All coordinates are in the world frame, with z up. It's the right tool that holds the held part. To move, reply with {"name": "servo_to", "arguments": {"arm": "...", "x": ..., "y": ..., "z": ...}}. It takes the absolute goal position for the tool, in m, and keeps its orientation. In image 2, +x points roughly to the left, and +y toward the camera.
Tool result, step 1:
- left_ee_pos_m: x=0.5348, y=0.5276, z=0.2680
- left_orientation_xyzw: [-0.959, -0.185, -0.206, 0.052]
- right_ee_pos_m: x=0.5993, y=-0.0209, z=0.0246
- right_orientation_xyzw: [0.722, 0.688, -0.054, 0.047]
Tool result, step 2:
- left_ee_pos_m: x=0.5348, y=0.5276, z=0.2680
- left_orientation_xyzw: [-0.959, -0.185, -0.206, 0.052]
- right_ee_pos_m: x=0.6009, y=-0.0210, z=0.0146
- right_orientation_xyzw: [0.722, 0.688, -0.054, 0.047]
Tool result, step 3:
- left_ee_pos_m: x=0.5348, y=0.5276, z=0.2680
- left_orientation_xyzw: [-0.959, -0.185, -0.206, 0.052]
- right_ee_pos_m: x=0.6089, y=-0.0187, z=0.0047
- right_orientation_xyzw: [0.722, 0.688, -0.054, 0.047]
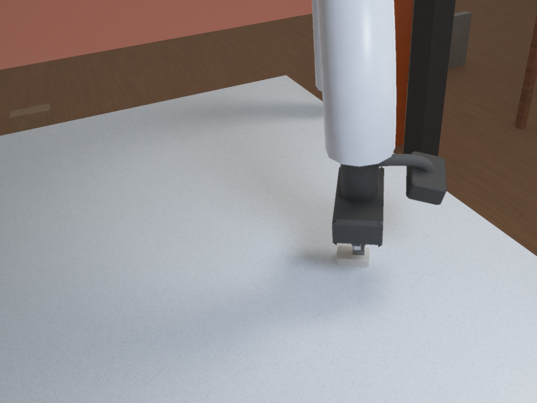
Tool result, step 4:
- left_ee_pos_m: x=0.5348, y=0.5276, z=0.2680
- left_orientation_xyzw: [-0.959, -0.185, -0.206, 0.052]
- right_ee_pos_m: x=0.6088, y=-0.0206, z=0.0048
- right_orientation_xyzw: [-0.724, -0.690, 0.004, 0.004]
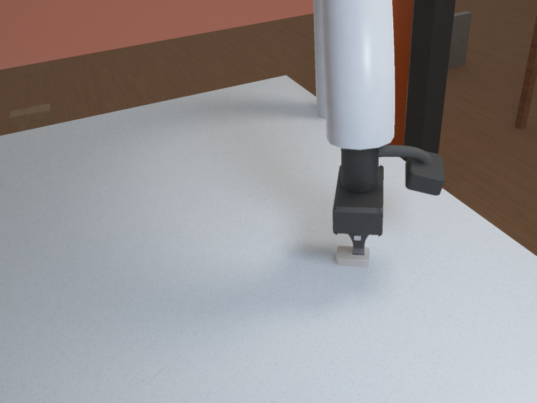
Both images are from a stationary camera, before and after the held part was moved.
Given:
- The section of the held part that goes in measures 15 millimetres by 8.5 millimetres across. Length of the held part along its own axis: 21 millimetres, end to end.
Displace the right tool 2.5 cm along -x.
{"name": "servo_to", "arguments": {"arm": "right", "x": 0.5838, "y": -0.0206, "z": 0.0048}}
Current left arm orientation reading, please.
[-0.959, -0.185, -0.206, 0.052]
